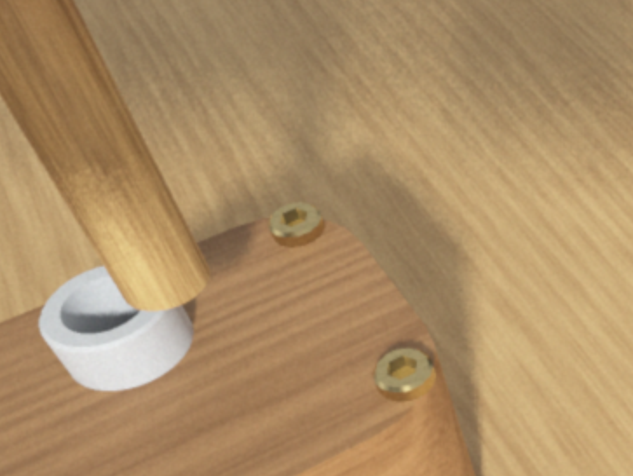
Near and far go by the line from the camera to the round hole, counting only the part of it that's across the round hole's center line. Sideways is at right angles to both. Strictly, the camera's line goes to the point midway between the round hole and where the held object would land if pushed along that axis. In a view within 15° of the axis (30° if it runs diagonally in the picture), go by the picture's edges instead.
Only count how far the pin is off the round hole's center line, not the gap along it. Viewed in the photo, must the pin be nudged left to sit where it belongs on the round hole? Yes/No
Yes

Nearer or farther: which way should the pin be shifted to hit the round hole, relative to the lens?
Farther
